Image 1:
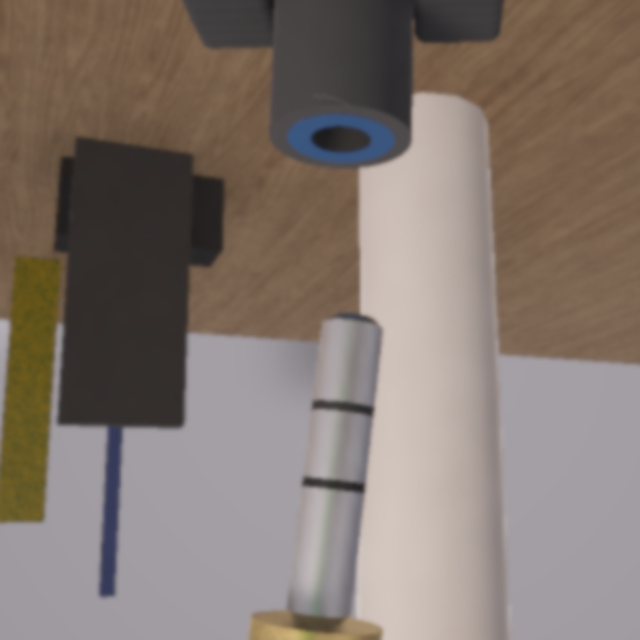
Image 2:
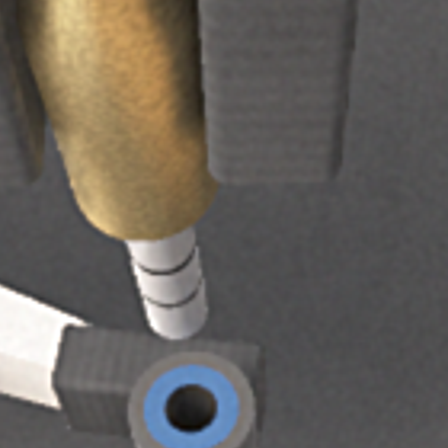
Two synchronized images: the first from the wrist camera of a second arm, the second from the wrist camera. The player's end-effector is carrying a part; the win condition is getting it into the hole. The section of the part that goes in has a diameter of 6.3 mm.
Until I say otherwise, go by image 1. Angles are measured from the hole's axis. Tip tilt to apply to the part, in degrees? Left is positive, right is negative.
+6°
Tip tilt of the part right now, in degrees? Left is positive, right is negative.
-6°
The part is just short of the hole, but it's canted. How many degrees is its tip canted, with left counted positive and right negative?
-6°
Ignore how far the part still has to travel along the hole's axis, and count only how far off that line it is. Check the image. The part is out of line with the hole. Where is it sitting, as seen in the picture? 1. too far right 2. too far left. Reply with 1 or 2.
1
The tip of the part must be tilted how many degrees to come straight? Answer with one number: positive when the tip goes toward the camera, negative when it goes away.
-2°
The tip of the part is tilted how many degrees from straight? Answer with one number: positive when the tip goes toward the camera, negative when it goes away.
+2°
